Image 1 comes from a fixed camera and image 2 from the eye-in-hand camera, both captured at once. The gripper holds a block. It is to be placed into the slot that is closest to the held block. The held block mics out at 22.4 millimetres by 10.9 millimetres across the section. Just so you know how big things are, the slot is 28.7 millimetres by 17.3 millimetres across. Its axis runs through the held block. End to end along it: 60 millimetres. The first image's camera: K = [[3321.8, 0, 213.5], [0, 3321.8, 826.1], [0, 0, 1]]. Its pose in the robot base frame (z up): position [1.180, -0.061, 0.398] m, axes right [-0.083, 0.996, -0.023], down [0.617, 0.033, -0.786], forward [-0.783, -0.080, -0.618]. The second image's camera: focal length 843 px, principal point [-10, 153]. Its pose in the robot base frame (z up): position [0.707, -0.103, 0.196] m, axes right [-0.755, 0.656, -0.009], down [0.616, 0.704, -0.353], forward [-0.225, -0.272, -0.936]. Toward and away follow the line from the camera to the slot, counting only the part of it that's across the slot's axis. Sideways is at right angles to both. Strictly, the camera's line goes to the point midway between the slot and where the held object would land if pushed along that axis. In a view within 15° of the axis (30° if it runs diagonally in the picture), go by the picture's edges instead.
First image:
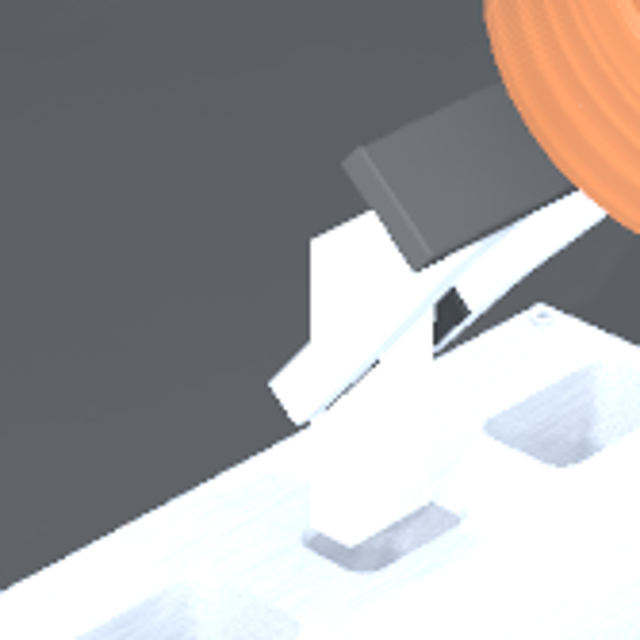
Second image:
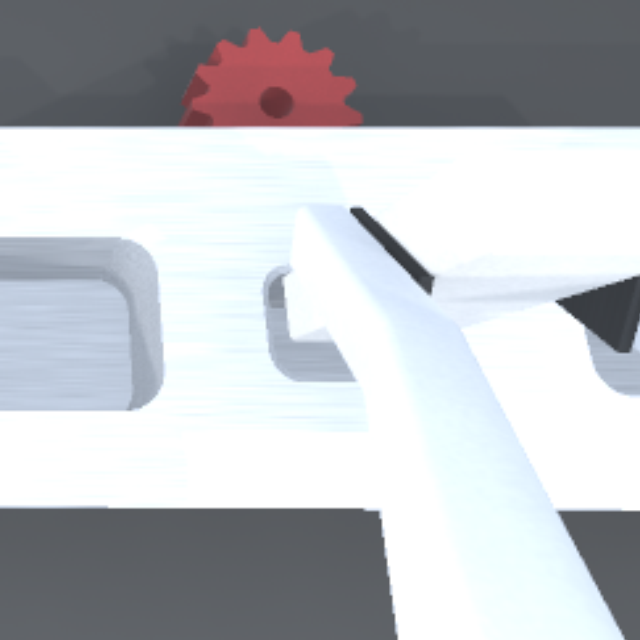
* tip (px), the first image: [370, 514]
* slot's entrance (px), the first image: [384, 526]
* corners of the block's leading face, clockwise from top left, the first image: [308, 526], [390, 480], [432, 502], [350, 548]
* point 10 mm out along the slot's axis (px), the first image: [384, 481]
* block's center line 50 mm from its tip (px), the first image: [372, 281]
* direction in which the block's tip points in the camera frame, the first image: [0.02, 0.79, 0.62]
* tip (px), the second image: [352, 307]
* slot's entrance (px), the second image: [358, 321]
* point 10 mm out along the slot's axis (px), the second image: [383, 311]
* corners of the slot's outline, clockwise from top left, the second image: [268, 271], [434, 271], [453, 374], [279, 373]
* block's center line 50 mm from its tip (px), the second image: [528, 228]
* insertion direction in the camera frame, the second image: [0.01, 0.35, 0.94]
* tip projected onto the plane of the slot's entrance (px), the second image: [346, 310]
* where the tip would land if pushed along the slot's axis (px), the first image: [370, 525]
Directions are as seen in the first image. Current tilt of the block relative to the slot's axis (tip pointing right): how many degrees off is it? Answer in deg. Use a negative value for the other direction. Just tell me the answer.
0
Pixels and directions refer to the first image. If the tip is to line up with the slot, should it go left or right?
right
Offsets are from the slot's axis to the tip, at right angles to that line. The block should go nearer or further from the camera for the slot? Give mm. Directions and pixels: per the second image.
Further, 1 mm.
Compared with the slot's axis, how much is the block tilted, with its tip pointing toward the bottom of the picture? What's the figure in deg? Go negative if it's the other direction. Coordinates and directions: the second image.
0
